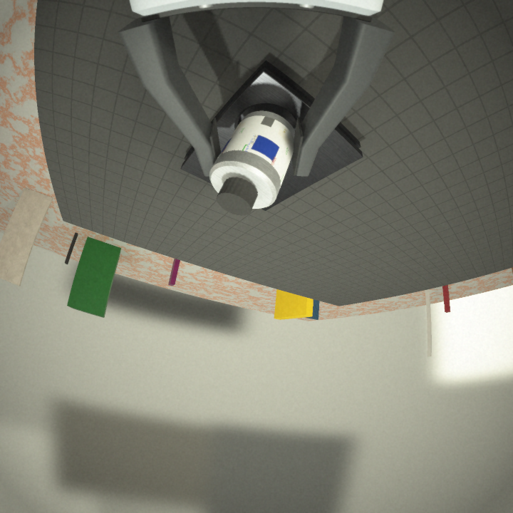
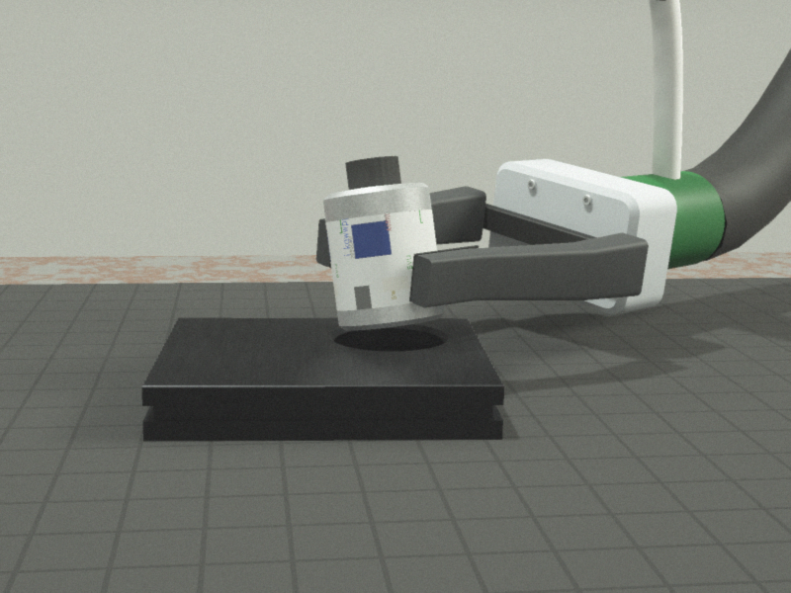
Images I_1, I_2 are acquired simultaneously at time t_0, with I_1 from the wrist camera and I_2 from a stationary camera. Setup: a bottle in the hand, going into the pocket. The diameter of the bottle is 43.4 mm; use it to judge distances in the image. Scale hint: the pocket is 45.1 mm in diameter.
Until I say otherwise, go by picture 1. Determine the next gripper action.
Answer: Swing the bottle's back end 12° right, pivoting on its leading end. Move the bottle 0.0012 m left and 0.0008 m away from the camera. Then guide it straight in.
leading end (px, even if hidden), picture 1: (268, 133)
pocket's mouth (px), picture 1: (267, 130)
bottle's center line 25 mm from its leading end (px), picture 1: (257, 155)
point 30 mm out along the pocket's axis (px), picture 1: (263, 157)
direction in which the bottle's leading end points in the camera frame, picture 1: [0.32, -0.88, 0.36]
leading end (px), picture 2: (392, 323)
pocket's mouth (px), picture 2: (389, 336)
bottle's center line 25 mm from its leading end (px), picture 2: (384, 263)
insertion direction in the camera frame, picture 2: [-0.02, 0.98, 0.21]
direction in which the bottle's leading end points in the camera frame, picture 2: [0.12, 0.99, 0.04]
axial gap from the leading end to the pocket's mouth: 0.0055 m
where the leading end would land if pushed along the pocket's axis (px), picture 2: (392, 336)
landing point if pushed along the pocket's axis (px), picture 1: (268, 129)
